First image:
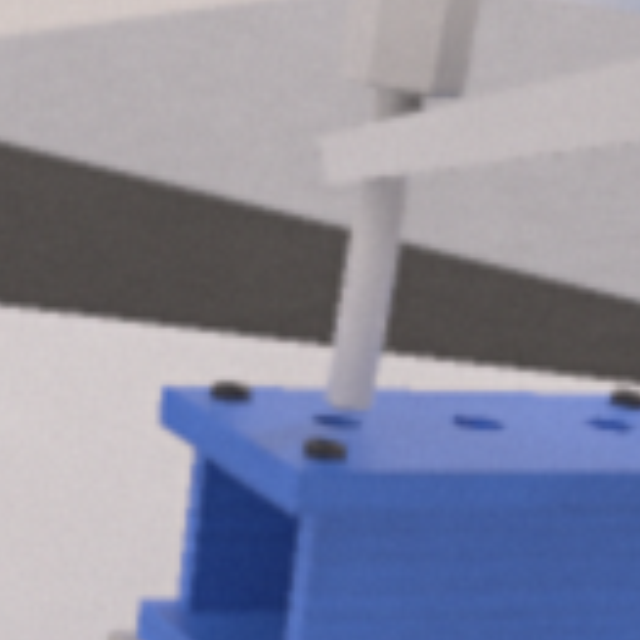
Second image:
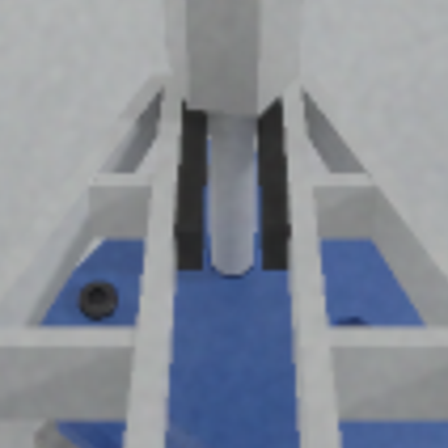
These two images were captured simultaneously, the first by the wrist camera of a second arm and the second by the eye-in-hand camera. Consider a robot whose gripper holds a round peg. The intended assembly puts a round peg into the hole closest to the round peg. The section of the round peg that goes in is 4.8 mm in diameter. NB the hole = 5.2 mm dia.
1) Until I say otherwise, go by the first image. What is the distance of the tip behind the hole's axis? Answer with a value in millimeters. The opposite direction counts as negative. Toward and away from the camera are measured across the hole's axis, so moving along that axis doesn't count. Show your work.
The first image: tip at [347, 408], hole at [336, 421]
The second image: tip at [232, 258], hole at [231, 259]
Let g be the gap along the axis, d the offset away from the first image's camera, and s the offset to the right in the first image
s ≈ 0.9 mm
In the first image it looks 1.4 mm out along the axis: 0.97 g + 0.22 d = 1.4
In the second image it looks 0.2 mm across the axis (right is positive): 0.94 d + 0.35 s = 0.2
Solving: g = 1.5 mm, d = -0.1 mm
So: -0.1
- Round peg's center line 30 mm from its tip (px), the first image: [397, 108]
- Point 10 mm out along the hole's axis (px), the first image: [349, 324]
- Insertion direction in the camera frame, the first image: [-0.13, 0.90, 0.41]
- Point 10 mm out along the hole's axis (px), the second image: [228, 206]
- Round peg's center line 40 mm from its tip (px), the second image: [232, 12]
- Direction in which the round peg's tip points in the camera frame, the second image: [0.00, 0.71, 0.71]
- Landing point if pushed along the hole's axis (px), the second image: [232, 266]
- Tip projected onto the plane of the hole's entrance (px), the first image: [345, 423]
